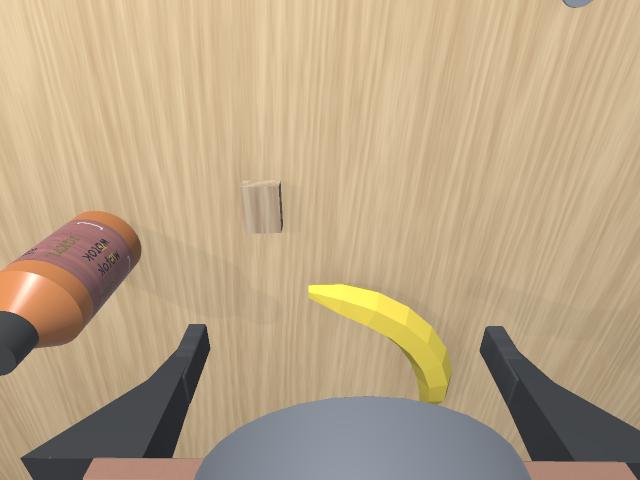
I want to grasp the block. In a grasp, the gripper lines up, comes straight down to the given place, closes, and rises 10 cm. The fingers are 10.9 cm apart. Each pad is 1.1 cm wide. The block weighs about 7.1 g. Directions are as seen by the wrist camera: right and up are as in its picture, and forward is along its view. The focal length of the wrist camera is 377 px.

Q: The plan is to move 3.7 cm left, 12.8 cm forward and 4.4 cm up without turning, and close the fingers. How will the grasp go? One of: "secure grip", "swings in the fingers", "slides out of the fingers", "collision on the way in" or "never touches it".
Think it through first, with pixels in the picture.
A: Open fingertips: (210, 233) and (357, 234)
Their height above the table: 0.4 cm
Way in: clear.
The fingers overlap it by 0.9 cm from their tips.
They meet a corner or a slope.
That's too steep for friction to hold.
Answer: slides out of the fingers

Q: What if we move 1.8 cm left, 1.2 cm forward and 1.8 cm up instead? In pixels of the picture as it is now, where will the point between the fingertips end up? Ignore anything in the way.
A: (300, 288)

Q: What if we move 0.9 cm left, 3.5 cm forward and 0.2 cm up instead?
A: (322, 315)

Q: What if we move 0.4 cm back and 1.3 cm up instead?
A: (345, 306)

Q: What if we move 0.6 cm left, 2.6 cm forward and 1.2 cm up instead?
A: (329, 296)
